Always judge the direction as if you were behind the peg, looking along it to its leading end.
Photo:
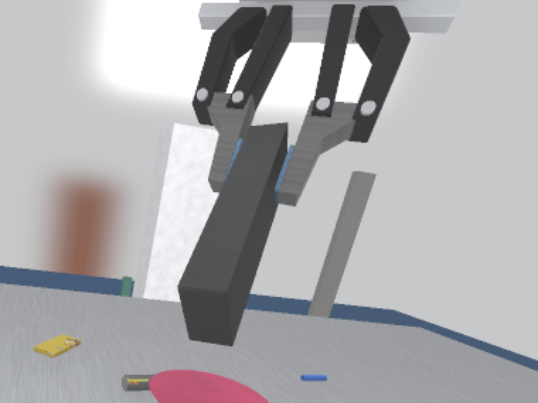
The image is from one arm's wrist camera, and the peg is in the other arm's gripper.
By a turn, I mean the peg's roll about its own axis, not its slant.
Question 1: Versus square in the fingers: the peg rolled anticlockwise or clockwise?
clockwise
